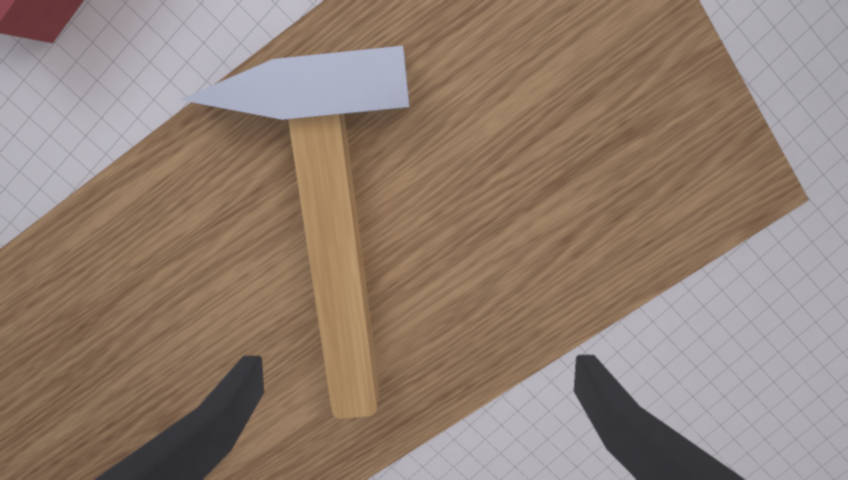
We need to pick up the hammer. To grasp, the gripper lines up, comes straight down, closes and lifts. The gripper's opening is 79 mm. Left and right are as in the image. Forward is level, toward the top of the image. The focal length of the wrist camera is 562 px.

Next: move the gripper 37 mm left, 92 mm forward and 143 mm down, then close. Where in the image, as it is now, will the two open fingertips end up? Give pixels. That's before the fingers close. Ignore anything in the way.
(254, 53) and (424, 54)

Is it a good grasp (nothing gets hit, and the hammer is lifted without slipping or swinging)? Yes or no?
No

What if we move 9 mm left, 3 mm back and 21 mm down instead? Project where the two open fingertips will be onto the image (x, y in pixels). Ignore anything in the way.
(253, 350) and (524, 349)

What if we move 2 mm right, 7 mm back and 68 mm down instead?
(318, 310) and (528, 309)

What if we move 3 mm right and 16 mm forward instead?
(270, 314) and (589, 313)

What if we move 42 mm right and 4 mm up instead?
(430, 382) and (748, 381)

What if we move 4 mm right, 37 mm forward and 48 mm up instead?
(189, 298) and (697, 297)

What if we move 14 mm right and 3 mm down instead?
(322, 369) and (627, 368)
